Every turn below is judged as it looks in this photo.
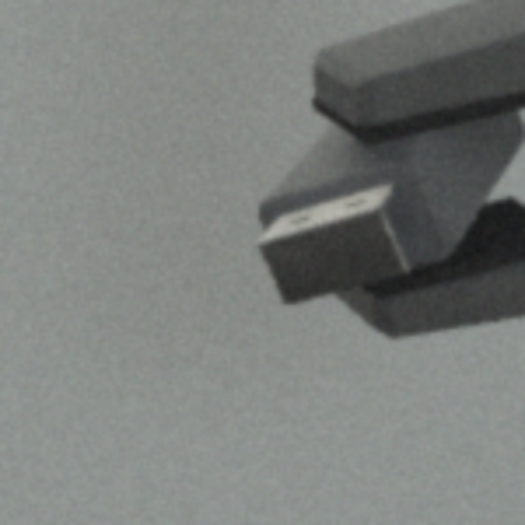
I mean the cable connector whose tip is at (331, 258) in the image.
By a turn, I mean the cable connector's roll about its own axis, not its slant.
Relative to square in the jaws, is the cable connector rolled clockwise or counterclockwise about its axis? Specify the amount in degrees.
Counterclockwise, 19°
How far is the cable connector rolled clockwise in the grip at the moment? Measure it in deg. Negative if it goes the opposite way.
-19
